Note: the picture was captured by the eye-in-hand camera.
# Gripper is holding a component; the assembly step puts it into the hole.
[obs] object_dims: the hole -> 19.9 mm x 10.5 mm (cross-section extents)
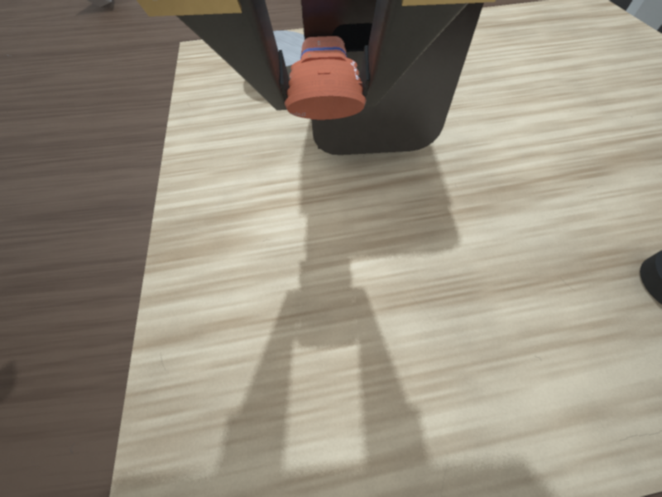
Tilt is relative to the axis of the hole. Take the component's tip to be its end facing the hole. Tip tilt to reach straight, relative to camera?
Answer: 11° toward the camera.
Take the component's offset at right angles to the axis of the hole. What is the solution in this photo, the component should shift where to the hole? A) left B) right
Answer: B
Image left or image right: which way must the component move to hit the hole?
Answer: Image right
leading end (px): (323, 47)
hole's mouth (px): (355, 38)
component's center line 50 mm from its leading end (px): (325, 96)
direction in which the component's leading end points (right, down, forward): [-0.03, -0.73, 0.68]
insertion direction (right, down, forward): [-0.05, -0.84, 0.53]
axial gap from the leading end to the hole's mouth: 2 mm
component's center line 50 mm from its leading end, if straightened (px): (329, 124)
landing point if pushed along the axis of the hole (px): (322, 44)
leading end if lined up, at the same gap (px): (356, 40)
